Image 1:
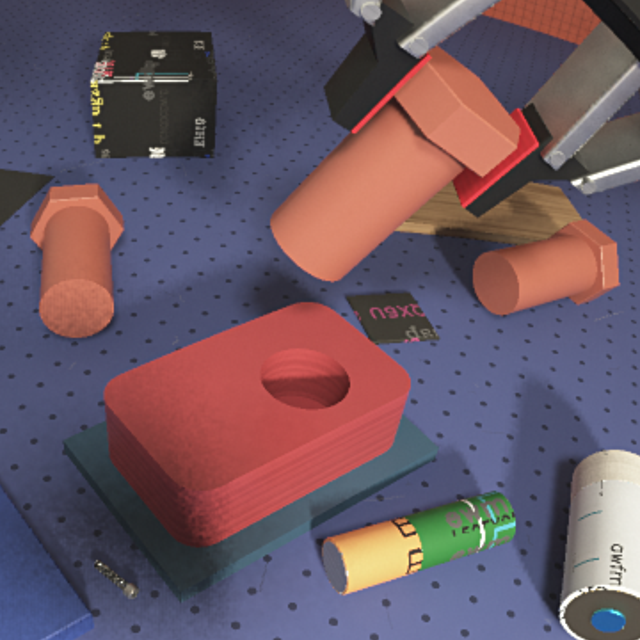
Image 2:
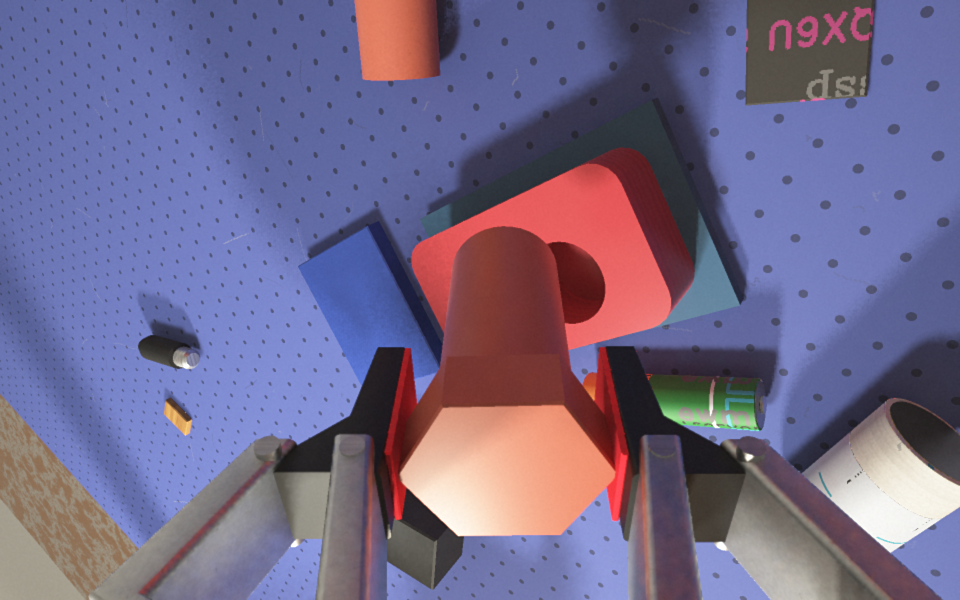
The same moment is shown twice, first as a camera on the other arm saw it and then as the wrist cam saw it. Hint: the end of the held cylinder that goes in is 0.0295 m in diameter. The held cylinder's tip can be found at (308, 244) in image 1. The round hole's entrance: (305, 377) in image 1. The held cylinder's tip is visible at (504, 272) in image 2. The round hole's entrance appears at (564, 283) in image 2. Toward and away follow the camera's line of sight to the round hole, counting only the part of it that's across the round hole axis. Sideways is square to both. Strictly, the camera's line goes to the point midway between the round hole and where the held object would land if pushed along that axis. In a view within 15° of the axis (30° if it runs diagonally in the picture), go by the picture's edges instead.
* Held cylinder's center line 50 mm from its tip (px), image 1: (417, 139)
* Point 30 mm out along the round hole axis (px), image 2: (522, 317)
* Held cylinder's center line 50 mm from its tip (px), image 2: (505, 394)
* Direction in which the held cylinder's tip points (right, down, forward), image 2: [0.03, -0.56, 0.83]
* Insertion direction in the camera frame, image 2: [0.53, -0.36, 0.77]
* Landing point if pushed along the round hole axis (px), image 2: (565, 232)
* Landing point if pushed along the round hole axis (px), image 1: (294, 342)

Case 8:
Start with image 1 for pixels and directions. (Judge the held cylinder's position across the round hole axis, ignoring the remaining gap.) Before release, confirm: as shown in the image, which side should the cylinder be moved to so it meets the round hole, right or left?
Right

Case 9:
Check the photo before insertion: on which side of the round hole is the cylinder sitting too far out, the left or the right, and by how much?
The left, 5 mm

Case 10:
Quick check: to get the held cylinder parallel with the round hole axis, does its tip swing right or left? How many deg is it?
Right, 31 degrees

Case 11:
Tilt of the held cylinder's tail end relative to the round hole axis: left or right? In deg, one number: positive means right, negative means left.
31

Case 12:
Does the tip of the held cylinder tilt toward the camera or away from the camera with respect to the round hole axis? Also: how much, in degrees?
Away, 2 degrees

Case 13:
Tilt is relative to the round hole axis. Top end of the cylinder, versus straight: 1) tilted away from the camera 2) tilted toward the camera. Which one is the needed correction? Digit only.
1

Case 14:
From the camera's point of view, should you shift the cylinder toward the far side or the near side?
The near side

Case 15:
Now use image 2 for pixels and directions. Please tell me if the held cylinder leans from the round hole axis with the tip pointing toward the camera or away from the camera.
Away

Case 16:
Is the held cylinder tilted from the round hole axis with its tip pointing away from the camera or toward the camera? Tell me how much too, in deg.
Away, 16 degrees
